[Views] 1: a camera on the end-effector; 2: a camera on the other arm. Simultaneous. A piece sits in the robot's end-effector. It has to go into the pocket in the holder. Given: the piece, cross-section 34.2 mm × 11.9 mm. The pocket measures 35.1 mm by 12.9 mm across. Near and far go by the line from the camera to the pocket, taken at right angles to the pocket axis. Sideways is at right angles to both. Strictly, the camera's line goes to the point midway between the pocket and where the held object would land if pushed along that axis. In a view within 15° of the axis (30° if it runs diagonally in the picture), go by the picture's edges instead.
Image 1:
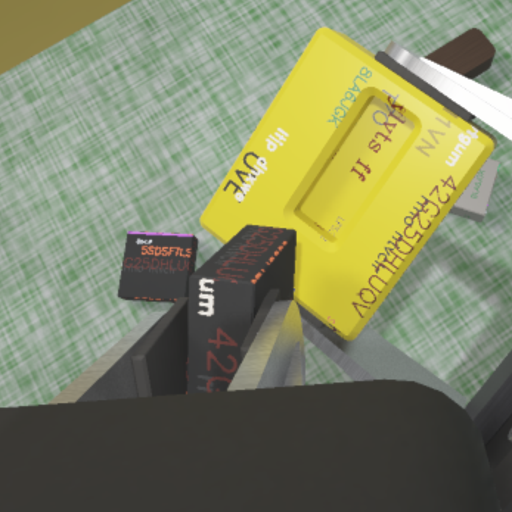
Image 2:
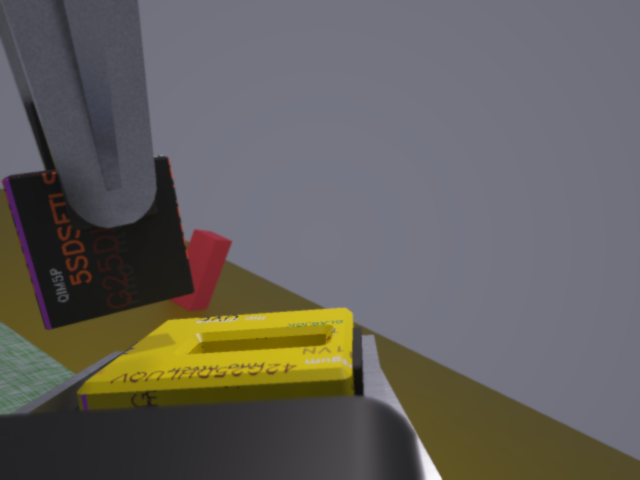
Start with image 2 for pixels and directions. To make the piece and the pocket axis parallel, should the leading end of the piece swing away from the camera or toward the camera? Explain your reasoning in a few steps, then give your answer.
Leading end at [123, 303]
10 mm back along its center line: [114, 266]
If it were straight, that would be at [117, 264]
The difference has a component of 1.0 px toward the camera
At about 0.73 px/mm, that's 1.0 / 0.73 = 1.4 mm
Its tail end leans asin(1.4 / 10) = 8° that way, so its leading end points away from the camera
Answer: toward
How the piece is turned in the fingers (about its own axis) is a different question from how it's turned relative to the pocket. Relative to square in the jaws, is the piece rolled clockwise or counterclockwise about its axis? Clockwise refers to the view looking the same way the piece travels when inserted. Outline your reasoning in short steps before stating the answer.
Across its leading end, its midline runs from [47, 322] to [191, 286]
Square in the fingers, that would run from [47, 326] to [187, 283]
So it's rolled about 10° clockwise
Answer: clockwise
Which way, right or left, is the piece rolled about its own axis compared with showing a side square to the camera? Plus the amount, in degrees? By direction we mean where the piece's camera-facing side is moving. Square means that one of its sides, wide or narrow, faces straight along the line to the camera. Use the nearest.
1° left
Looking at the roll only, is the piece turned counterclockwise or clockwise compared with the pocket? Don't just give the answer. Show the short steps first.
Across its leading end, its midline runs from [47, 322] to [191, 286]
Matched to the pocket, that would run from [59, 308] to [188, 298]
So it's rolled about 29° counterclockwise
Answer: counterclockwise
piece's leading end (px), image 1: [267, 298]
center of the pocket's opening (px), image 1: [350, 171]
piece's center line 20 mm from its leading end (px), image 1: [242, 335]
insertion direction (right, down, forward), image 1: [0.30, -0.08, 0.95]
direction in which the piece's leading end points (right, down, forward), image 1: [0.17, -0.17, 0.97]
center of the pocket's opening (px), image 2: [256, 338]
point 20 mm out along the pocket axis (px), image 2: [248, 262]
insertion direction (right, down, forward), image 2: [0.09, 0.99, 0.12]
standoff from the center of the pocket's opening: 12.4 mm
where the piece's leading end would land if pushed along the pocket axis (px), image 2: [130, 350]
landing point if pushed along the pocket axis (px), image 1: [286, 284]
